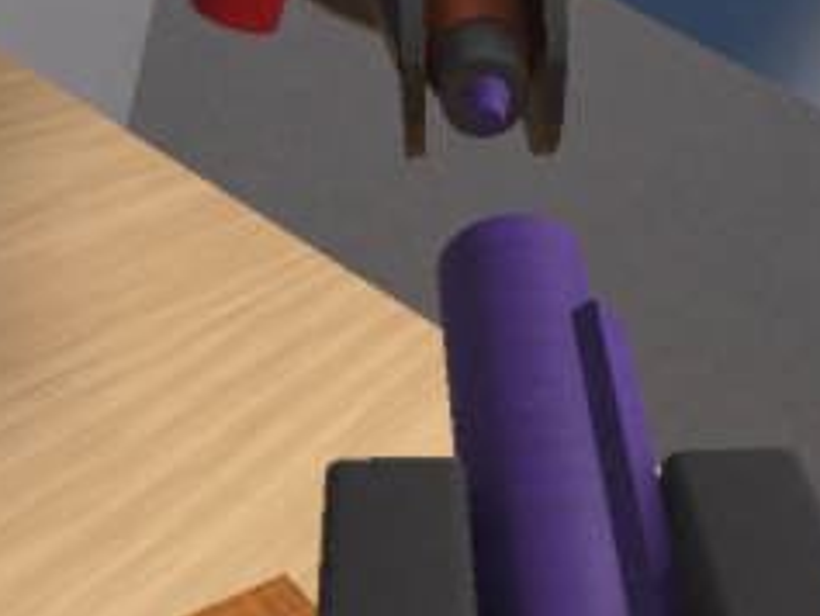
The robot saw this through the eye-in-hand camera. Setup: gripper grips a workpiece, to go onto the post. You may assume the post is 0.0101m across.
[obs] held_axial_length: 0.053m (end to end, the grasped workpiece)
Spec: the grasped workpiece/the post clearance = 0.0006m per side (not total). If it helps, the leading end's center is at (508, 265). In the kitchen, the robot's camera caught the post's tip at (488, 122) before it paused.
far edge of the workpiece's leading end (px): (516, 313)
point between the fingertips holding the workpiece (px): (558, 517)
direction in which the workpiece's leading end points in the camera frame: [-0.06, -0.78, 0.62]
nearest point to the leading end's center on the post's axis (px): (504, 226)
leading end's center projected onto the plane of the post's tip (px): (492, 159)
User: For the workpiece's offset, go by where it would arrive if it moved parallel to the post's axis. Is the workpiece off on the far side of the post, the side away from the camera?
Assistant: Yes
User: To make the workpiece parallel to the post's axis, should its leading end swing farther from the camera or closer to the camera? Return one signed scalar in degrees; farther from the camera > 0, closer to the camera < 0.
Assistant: 11.4
